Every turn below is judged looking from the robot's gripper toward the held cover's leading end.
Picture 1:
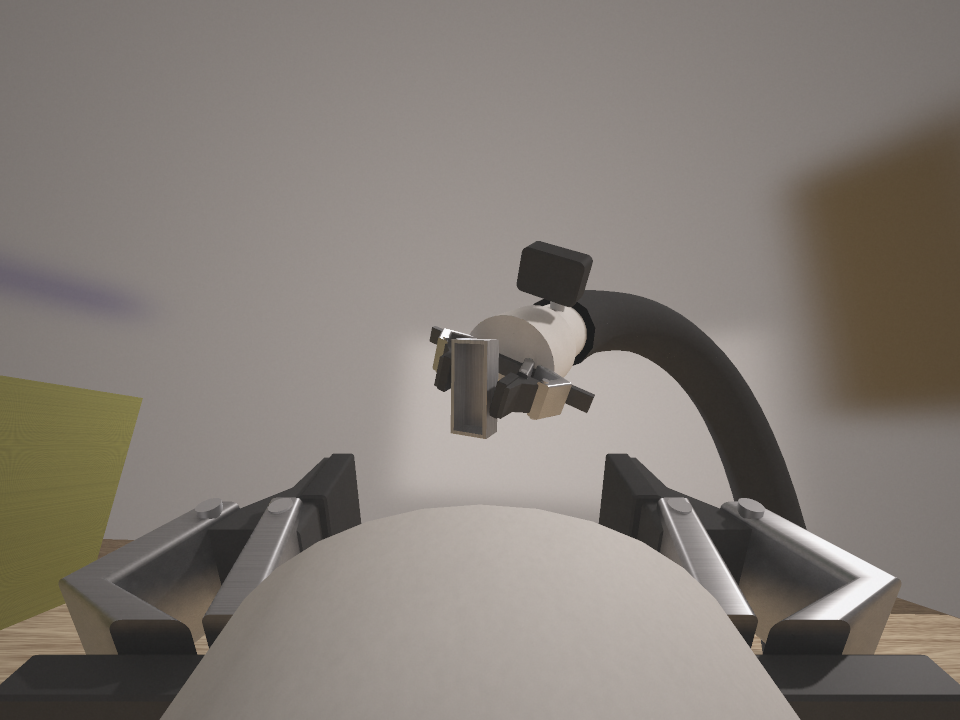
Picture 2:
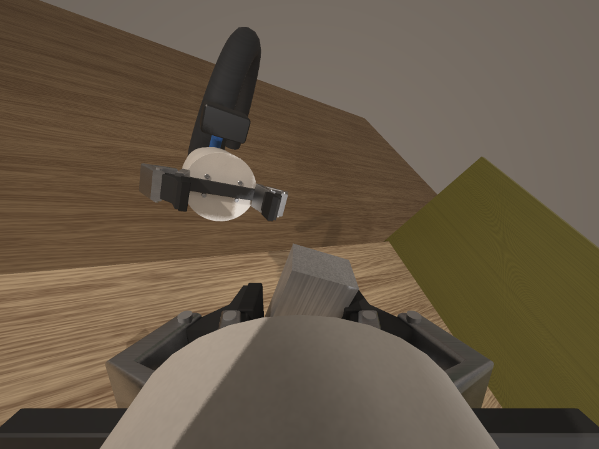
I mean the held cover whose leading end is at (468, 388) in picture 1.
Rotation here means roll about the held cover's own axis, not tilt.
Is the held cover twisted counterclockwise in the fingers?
No

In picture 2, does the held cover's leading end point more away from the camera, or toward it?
Away

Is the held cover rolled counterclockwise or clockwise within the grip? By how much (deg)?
19 deg clockwise
